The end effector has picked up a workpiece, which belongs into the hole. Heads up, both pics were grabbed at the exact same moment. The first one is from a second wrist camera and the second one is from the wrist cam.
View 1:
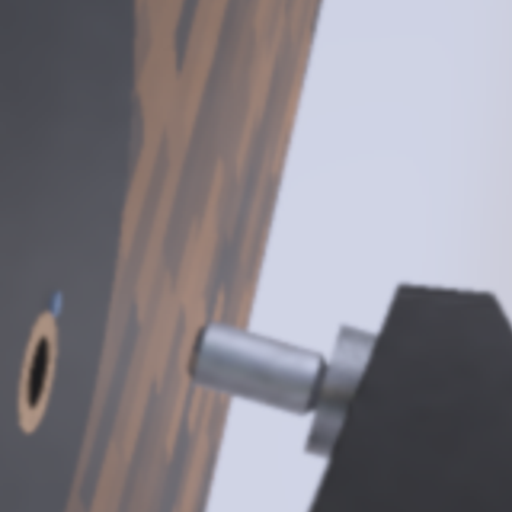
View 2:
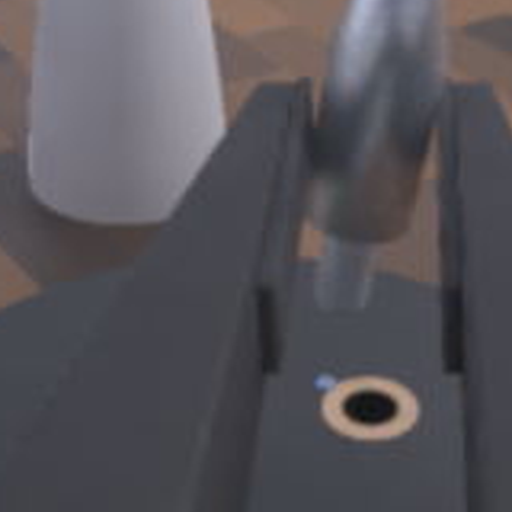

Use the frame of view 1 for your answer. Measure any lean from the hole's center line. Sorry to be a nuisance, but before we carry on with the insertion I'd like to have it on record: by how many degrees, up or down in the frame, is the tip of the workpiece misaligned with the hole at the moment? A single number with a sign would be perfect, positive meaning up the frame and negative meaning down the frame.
+7°

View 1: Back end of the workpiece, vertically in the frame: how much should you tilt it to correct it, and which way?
7°, up

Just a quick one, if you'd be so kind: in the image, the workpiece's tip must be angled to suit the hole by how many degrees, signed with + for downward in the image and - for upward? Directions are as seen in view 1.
+7°

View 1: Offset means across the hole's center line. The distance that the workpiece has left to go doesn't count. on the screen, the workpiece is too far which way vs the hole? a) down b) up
b
